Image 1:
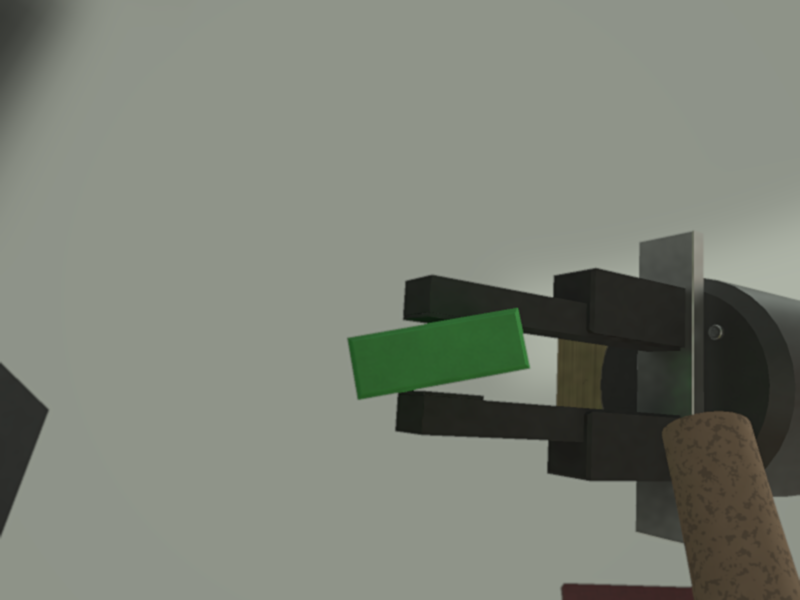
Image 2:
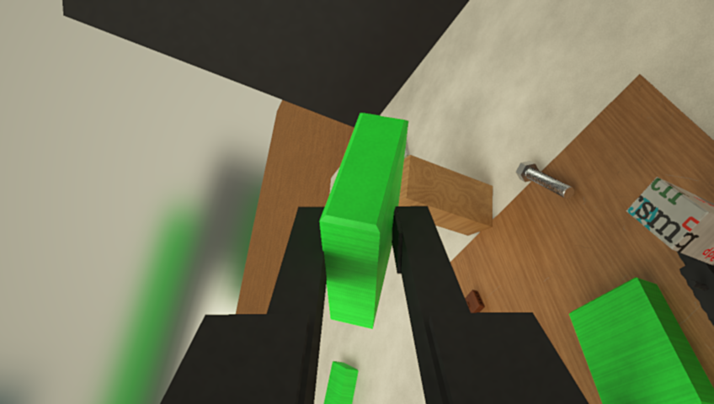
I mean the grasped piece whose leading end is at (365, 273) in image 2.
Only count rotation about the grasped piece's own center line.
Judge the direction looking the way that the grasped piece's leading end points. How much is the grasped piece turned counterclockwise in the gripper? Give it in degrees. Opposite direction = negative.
-14
